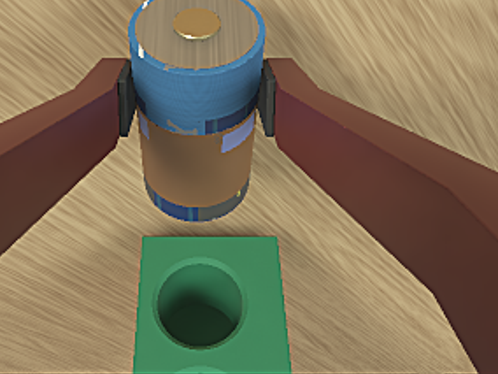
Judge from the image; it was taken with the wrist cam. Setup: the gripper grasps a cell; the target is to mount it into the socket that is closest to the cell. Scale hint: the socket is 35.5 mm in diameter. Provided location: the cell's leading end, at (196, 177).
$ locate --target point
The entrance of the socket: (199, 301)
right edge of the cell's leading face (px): (249, 177)
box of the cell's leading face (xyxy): [144, 137, 249, 222]
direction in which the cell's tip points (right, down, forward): [0.00, 0.69, 0.72]
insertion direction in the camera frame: [0.00, 0.69, 0.72]
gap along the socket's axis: 82.0 mm
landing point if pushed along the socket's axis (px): (196, 294)
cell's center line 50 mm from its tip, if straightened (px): (196, 60)
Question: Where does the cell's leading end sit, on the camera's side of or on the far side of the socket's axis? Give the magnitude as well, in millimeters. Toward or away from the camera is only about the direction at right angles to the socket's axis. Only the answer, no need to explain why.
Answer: far side, 2.8 mm
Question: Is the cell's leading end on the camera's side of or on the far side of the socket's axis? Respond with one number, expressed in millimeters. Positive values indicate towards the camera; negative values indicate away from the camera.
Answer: -2.8
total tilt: 0.0 deg
